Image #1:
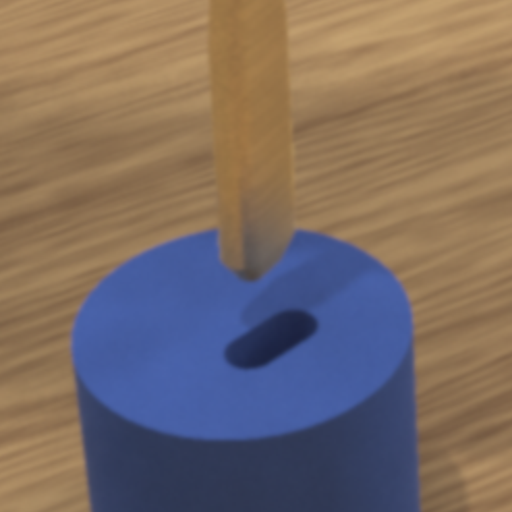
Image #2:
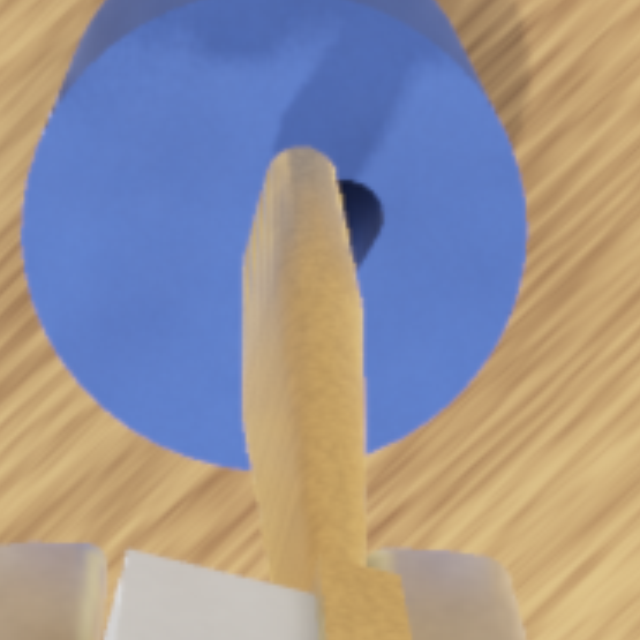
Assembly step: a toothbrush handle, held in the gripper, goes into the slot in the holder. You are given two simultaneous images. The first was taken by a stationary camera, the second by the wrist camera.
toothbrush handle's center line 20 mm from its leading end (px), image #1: (253, 147)
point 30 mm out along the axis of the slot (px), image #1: (258, 167)
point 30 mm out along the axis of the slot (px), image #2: (339, 382)
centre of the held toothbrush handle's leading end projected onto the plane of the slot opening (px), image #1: (262, 307)
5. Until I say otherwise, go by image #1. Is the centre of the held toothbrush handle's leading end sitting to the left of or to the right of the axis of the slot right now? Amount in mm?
left, 0.9 mm
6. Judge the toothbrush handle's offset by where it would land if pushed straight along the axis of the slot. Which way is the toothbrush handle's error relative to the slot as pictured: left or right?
Left
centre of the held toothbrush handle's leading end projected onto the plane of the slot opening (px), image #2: (287, 185)
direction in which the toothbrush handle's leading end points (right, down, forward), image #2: [0.00, -0.14, 0.99]
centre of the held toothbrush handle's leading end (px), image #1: (259, 265)
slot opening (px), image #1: (271, 339)
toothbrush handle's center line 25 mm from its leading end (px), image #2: (296, 301)
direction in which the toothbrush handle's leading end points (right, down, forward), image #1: [-0.02, 0.87, 0.50]
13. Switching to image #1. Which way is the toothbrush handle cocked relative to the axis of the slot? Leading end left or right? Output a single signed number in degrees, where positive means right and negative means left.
-1
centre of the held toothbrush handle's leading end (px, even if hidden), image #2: (288, 210)
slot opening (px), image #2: (323, 252)
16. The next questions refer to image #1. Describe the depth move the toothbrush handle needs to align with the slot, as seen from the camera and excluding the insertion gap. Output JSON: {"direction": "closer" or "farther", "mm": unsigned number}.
{"direction": "closer", "mm": 7.5}
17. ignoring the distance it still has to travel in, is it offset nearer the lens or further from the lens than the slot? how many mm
further from the lens, 7.5 mm
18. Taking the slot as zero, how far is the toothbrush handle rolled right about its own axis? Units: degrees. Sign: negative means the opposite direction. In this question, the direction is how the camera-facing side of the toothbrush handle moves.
+14
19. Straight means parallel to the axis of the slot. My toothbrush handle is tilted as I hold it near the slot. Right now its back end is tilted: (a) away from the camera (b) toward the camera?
a
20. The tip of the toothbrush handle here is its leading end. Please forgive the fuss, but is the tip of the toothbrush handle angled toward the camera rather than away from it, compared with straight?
Yes
